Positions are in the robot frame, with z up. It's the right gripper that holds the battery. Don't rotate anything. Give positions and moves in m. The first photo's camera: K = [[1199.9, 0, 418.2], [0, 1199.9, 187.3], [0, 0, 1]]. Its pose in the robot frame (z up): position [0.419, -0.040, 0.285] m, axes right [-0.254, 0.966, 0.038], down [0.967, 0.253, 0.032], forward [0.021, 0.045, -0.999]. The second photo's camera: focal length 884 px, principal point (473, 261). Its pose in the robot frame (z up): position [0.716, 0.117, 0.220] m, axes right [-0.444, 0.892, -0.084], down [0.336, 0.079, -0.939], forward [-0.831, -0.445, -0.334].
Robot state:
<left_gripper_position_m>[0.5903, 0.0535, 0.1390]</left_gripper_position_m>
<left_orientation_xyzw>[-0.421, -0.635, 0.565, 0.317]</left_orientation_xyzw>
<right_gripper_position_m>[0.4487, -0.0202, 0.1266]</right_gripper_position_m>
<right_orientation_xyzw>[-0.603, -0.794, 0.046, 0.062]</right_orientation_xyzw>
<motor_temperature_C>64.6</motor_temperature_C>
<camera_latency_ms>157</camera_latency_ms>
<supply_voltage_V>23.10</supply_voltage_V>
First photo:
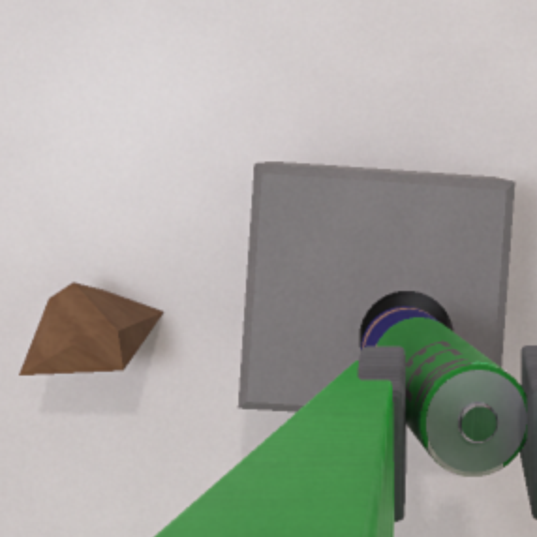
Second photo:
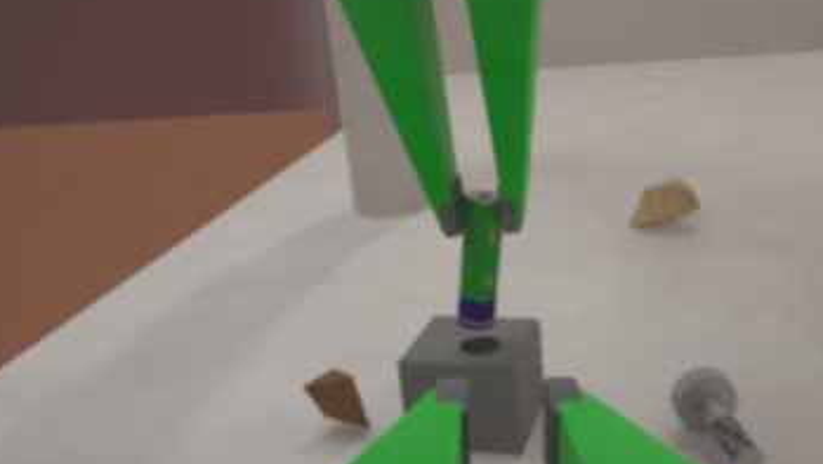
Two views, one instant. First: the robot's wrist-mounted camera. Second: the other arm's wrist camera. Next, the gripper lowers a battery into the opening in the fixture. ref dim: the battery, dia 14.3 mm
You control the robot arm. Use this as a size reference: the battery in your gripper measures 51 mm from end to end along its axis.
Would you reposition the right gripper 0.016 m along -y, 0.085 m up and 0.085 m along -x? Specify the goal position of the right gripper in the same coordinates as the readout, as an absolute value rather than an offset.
[0.3637, -0.0362, 0.2116]
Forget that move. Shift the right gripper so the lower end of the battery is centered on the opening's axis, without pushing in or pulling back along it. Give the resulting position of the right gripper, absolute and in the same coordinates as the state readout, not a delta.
[0.4482, -0.0195, 0.1266]
